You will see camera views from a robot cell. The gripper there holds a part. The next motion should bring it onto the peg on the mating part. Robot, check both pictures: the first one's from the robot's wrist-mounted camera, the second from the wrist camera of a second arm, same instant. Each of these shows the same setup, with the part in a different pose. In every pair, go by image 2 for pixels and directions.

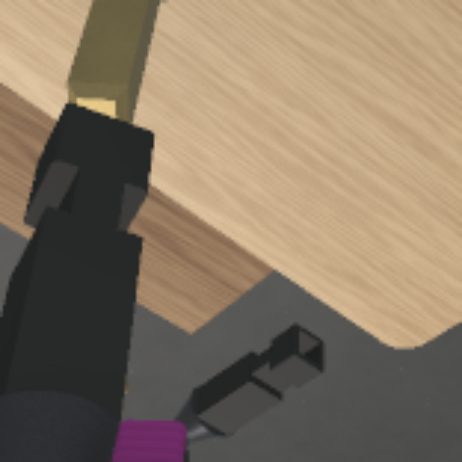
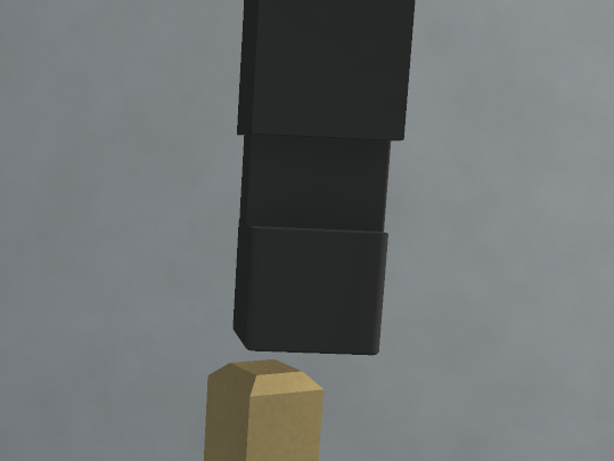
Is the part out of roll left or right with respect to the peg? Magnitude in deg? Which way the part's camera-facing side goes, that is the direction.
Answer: left, 23.6°
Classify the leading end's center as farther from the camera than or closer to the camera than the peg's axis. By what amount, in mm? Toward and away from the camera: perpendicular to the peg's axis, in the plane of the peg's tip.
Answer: farther, 3 mm
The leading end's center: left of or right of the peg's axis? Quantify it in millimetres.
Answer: right, 4 mm
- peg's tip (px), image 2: [265, 367]
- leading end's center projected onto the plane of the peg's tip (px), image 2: [300, 364]
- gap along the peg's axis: 3 mm

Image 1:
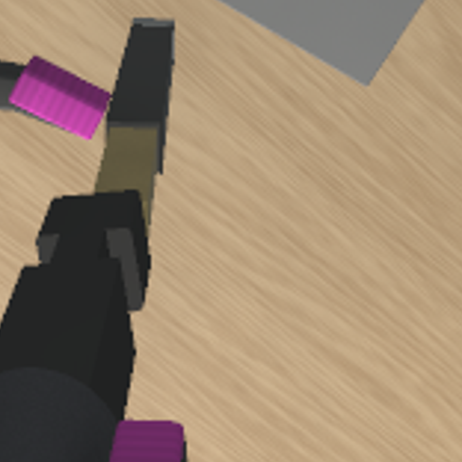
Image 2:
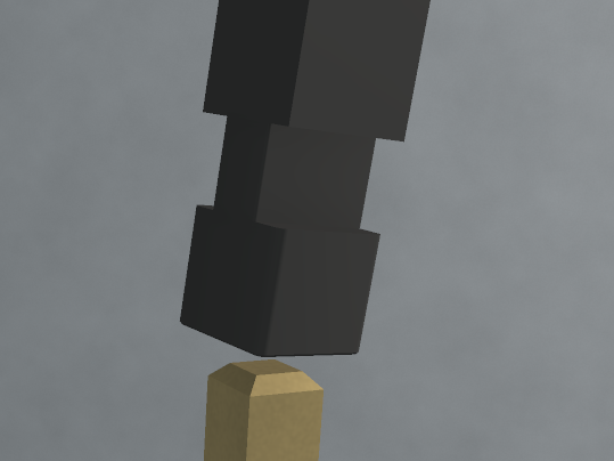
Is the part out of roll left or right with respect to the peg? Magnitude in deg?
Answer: right, 8.7°
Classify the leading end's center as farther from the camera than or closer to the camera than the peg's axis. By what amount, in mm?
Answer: closer, 3 mm
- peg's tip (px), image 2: [265, 367]
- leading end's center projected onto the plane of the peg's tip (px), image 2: [265, 373]
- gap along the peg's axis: 4 mm

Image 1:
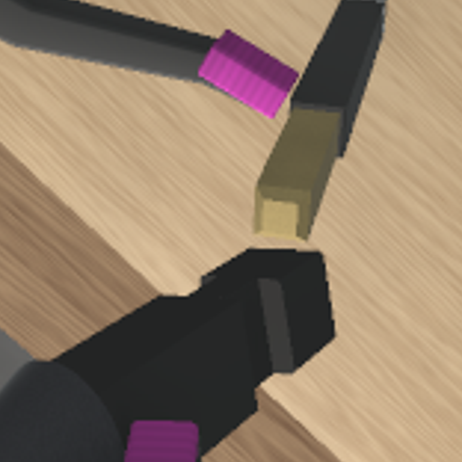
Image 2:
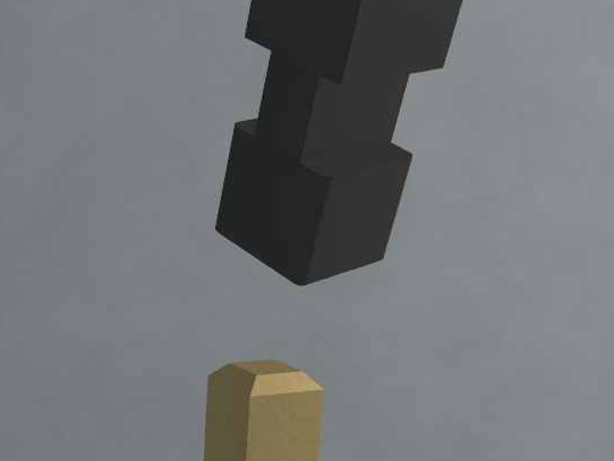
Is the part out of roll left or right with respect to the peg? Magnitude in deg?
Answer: right, 15.2°
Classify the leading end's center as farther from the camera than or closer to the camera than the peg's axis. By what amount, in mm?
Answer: farther, 8 mm
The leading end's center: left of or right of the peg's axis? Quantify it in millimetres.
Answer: right, 3 mm
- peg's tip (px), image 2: [265, 367]
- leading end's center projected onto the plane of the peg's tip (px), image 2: [291, 354]
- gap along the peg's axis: 15 mm
